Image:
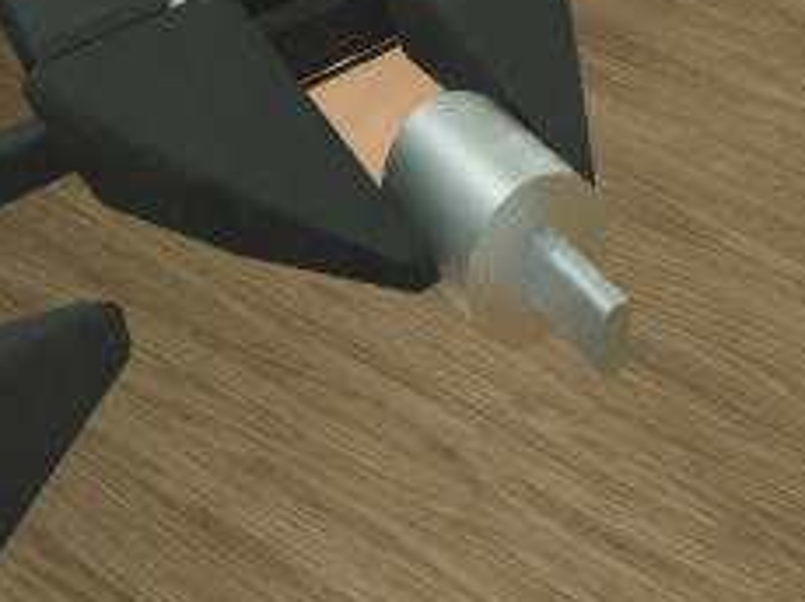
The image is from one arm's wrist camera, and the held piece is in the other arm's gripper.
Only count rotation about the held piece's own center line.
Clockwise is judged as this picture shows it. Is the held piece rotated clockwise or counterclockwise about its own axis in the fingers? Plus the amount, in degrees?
Clockwise, 16.1°
